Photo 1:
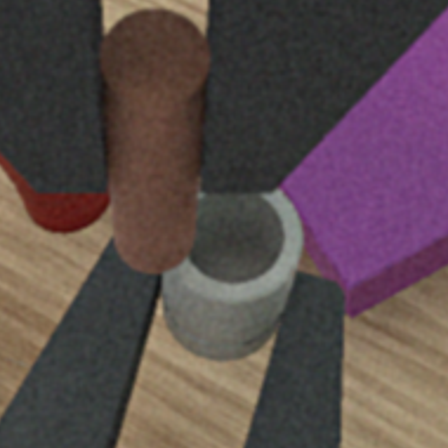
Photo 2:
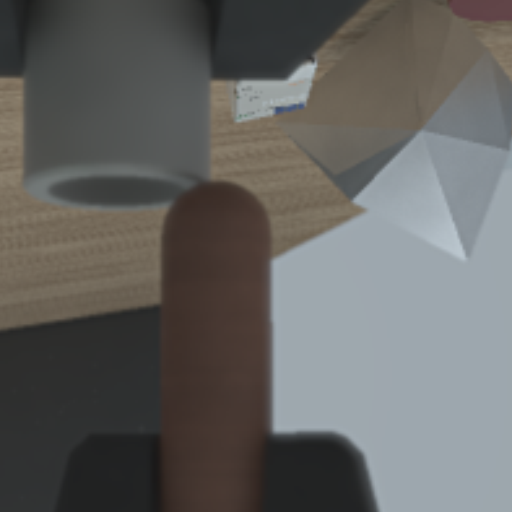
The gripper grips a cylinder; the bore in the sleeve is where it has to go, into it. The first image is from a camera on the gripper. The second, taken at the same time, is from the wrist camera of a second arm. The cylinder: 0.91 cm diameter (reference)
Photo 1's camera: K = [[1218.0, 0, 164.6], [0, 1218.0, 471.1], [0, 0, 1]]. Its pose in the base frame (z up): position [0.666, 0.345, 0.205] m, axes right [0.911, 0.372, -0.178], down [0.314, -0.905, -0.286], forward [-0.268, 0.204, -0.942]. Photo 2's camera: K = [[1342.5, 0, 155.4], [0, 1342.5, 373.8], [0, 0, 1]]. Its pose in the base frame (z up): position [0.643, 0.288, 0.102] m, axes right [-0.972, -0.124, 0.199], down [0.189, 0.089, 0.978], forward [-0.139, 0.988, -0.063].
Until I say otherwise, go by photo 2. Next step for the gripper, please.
Shift the cylinder 8.4 mm left and 3.9 mm away from the camera. Then push it straight in.
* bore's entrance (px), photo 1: [233, 235]
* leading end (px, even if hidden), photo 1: [153, 248]
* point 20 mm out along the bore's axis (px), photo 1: [246, 153]
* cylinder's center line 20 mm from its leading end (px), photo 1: [154, 168]
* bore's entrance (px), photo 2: [116, 191]
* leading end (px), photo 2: [216, 182]
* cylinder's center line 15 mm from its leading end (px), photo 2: [216, 362]
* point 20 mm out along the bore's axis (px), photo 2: [115, 424]
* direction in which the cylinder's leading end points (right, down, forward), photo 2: [0.00, -1.00, 0.09]
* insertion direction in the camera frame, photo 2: [0.00, -1.00, 0.09]
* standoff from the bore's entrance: 0.2 mm
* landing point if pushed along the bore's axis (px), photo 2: [216, 181]
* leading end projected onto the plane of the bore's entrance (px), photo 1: [153, 248]

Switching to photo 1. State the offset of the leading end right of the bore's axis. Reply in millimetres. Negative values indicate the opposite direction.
-9.0
